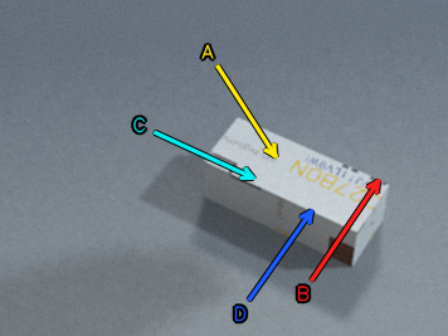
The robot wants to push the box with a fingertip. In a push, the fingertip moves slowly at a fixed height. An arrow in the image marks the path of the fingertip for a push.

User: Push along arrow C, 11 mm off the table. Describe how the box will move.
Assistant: It slides along with almost no turn.
